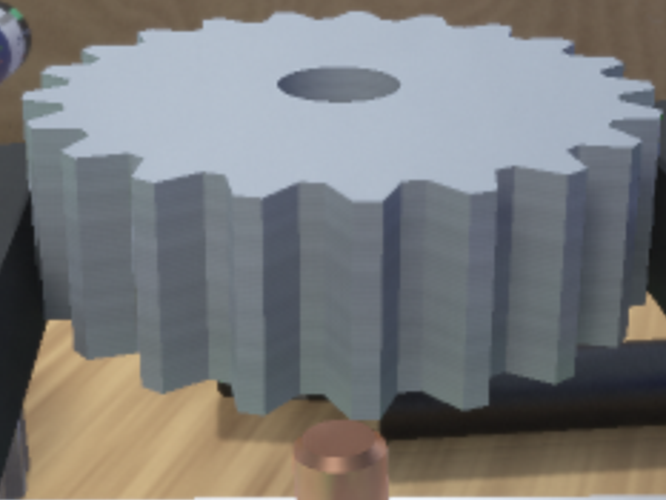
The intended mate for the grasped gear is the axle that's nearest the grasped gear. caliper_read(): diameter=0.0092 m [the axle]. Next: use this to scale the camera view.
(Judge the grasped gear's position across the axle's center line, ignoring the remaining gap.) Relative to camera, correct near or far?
Near
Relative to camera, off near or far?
Far
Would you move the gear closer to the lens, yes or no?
Yes
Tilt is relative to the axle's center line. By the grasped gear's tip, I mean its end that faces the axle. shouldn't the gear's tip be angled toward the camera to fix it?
yes
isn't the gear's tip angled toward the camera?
no
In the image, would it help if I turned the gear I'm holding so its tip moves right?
Yes
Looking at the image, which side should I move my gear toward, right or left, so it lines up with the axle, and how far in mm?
Left, 0.8 mm
